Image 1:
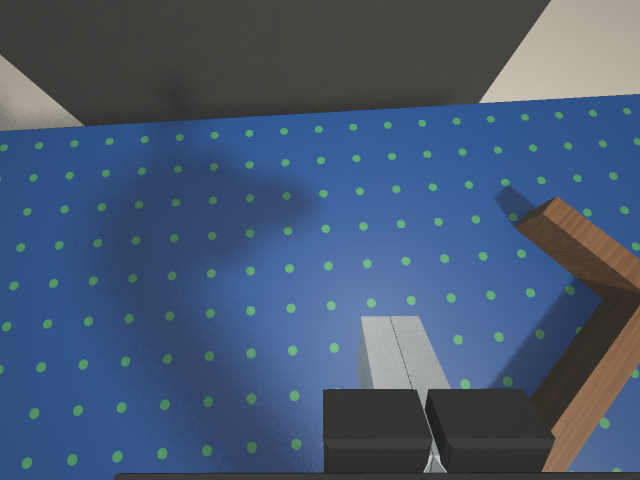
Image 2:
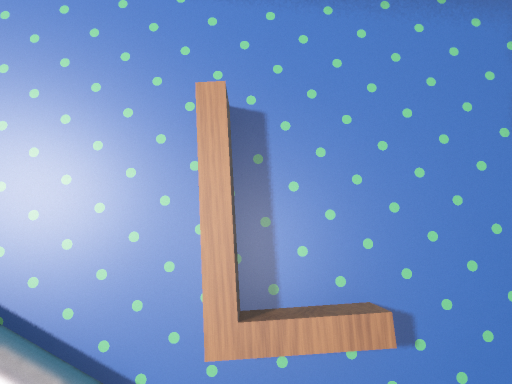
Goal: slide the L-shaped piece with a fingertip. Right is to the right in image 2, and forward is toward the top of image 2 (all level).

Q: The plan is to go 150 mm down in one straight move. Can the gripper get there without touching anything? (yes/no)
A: no
